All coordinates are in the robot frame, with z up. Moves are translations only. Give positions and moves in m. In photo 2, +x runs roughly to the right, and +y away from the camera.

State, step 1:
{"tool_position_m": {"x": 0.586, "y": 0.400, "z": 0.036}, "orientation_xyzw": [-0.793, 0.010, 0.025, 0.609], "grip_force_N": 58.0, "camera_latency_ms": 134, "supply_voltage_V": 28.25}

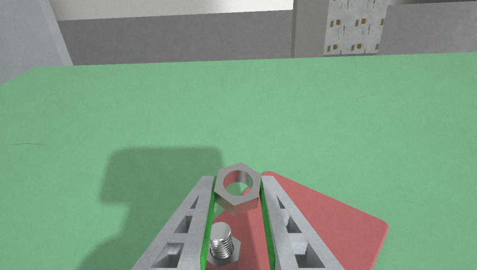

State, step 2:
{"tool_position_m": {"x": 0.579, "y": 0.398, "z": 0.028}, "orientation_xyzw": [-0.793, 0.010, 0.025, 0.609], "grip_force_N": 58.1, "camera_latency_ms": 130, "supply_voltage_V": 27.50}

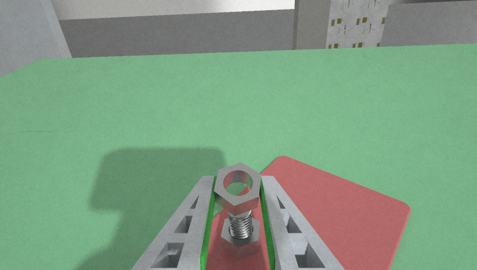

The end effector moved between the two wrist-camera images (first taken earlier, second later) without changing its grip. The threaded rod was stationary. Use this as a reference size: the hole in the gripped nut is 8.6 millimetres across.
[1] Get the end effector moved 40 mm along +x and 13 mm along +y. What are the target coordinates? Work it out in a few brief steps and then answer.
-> Now at {"x": 0.579, "y": 0.398, "z": 0.028}
Move by {"x": 0.040, "y": 0.013, "z": 0.000}
x: 0.579 + 0.040 = 0.619
y: 0.398 + 0.013 = 0.411
z: 0.028 + 0.000 = 0.028
Final answer: {"x": 0.619, "y": 0.411, "z": 0.028}
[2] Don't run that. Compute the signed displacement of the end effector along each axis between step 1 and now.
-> {"x": -0.007, "y": -0.002, "z": -0.008}
